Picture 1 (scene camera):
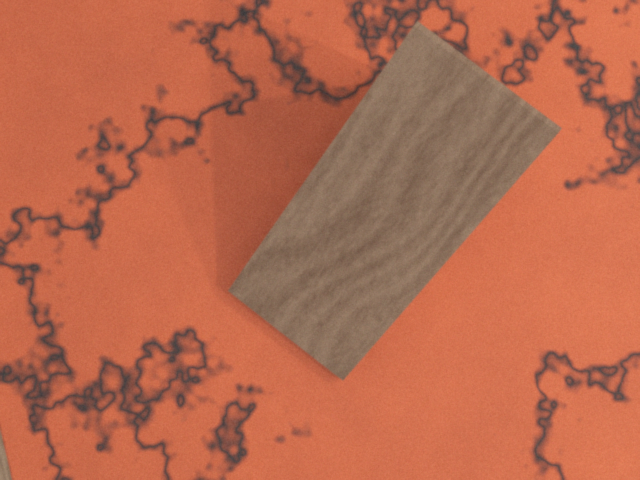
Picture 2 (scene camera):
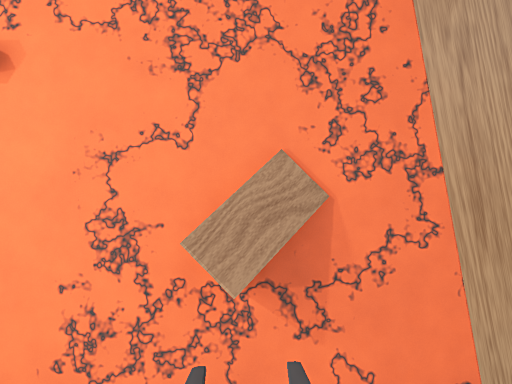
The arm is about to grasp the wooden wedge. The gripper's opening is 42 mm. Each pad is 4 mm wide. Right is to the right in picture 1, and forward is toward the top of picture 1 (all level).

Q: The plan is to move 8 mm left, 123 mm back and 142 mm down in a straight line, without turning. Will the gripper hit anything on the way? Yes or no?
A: Yes
